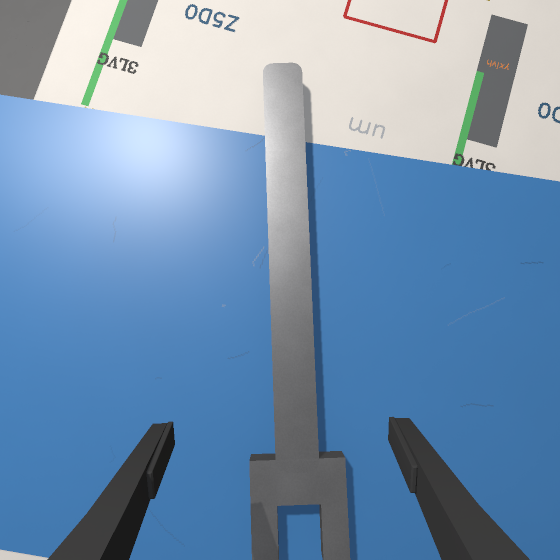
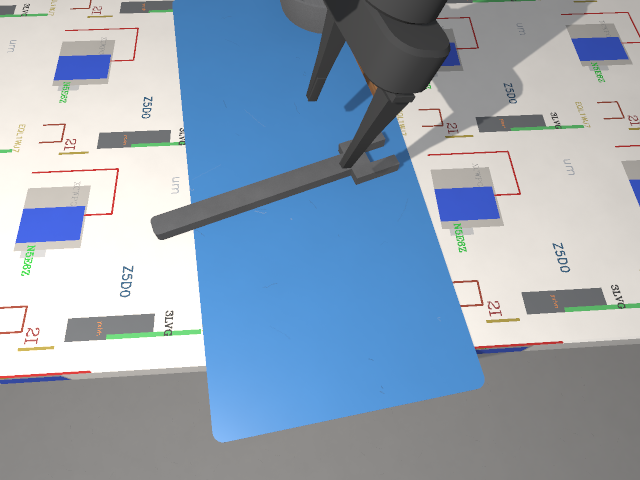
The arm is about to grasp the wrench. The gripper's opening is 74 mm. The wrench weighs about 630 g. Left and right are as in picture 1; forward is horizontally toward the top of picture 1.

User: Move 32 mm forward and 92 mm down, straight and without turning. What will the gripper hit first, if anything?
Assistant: The table

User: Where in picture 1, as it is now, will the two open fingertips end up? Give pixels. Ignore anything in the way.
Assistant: [213, 336] and [346, 334]

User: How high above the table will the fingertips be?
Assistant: -9 mm

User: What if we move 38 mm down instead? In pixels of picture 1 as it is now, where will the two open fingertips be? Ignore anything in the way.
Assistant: [194, 413] and [367, 409]

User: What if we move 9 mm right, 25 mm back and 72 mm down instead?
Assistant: [224, 453] and [373, 450]
